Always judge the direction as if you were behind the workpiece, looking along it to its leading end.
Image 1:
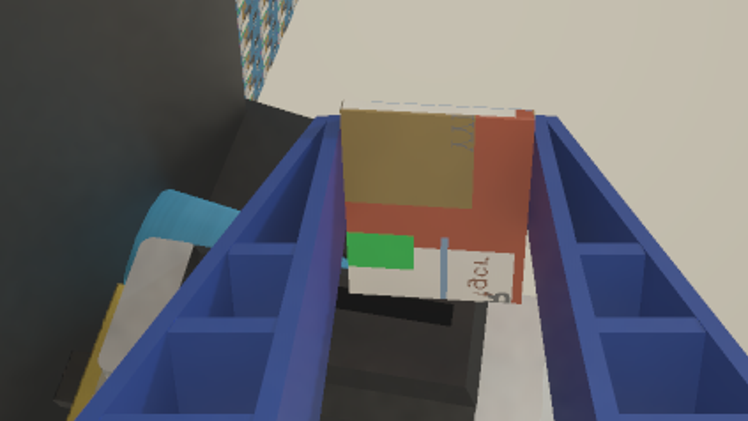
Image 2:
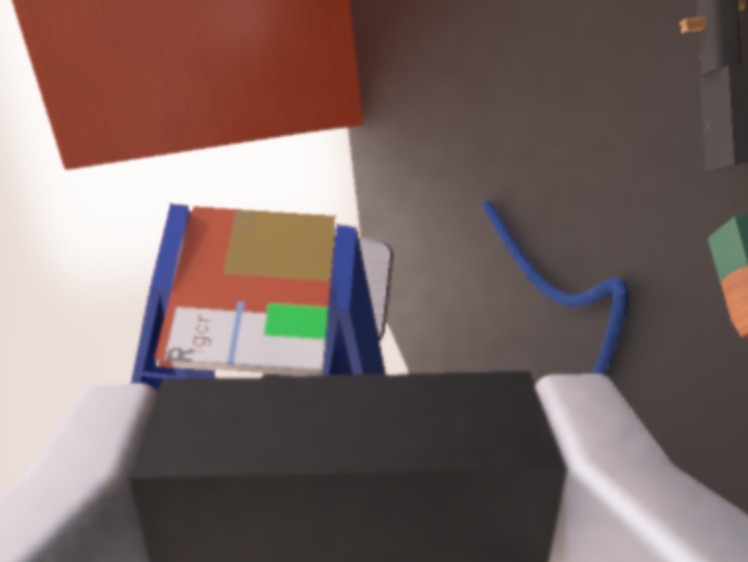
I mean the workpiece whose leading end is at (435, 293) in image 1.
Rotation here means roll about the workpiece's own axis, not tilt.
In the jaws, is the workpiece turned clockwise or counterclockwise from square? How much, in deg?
Clockwise, 4 degrees
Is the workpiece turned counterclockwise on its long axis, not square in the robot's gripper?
No
